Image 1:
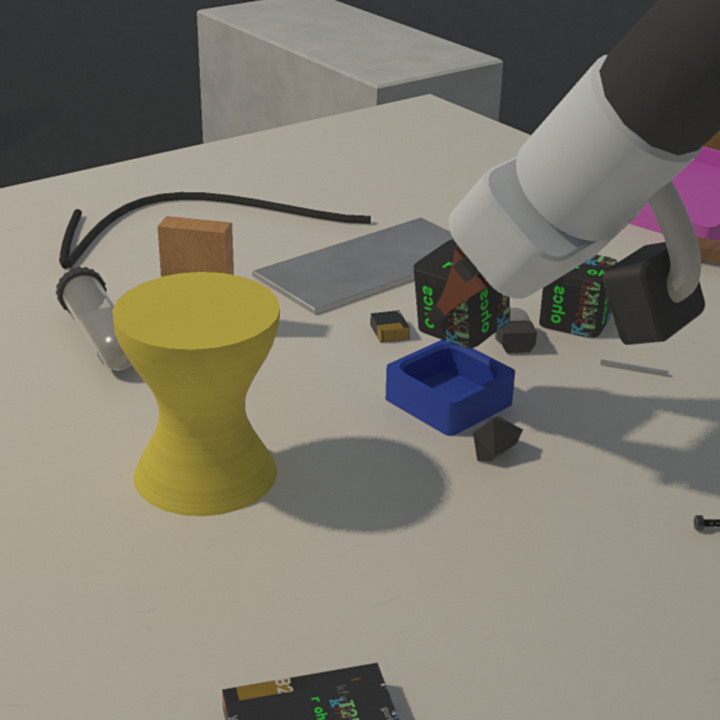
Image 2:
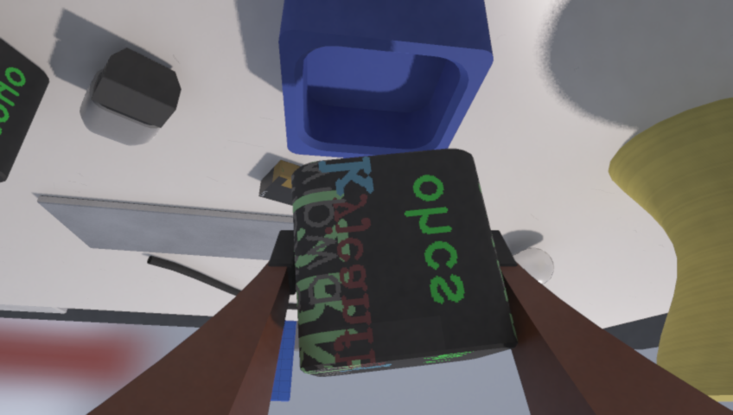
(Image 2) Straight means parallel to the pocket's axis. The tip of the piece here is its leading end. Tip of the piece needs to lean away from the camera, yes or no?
Yes
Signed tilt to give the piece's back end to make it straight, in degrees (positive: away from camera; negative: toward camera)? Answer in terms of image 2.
-3°
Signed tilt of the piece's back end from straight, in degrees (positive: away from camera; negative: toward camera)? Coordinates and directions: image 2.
+3°
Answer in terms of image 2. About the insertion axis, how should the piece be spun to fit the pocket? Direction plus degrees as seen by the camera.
CW 7°
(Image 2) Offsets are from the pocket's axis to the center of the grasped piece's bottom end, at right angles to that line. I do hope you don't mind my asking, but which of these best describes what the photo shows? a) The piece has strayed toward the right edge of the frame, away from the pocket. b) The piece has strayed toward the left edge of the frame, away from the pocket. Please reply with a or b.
a
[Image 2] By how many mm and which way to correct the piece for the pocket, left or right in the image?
1 mm left
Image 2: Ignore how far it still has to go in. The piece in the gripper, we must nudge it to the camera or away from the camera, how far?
Away from the camera, 8 mm.
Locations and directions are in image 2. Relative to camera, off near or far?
Near
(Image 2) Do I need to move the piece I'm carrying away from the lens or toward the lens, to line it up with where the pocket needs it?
I need to move it away from the lens.
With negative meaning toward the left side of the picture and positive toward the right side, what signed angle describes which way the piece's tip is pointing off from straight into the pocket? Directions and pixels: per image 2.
-7°
